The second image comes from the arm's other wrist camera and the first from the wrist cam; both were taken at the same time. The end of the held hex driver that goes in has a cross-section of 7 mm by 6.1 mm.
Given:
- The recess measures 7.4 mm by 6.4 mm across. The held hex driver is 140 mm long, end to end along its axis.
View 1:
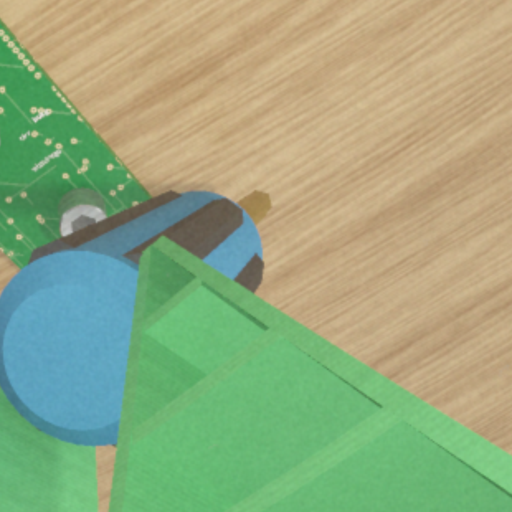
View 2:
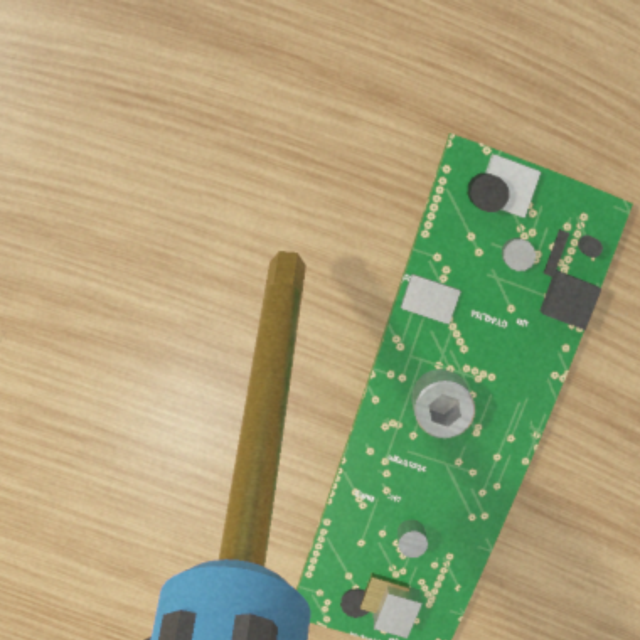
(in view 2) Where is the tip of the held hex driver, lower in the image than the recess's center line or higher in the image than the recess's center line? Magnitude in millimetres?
Higher, 30 mm

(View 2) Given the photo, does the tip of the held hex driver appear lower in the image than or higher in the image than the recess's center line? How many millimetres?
Higher, 30 mm

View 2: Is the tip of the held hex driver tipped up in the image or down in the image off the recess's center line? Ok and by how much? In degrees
Up, 31 deg

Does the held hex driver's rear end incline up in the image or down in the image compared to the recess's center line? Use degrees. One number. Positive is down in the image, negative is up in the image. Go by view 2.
+31

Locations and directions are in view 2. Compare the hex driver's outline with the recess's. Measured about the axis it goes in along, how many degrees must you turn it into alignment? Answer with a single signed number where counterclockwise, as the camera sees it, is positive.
-12 degrees

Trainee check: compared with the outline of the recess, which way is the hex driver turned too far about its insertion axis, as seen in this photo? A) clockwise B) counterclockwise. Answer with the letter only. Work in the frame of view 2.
B

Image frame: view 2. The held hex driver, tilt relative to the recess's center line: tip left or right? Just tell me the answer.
Right

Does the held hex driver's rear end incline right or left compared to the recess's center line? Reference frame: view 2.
Left
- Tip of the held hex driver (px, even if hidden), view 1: (259,203)
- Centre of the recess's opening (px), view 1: (84,227)
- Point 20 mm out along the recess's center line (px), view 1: (89,270)
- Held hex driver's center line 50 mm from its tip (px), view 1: (224,232)
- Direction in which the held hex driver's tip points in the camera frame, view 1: [0.29, -0.05, 0.96]
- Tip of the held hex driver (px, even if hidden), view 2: (288,262)
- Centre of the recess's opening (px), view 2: (445,410)
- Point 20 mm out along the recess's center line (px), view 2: (456,444)
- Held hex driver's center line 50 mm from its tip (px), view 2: (256,466)
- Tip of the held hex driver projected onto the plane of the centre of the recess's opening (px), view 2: (289,258)
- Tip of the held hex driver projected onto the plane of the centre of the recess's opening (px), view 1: (255,194)

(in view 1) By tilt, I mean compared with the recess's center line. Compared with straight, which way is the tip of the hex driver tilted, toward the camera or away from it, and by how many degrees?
Away from the camera, 28°
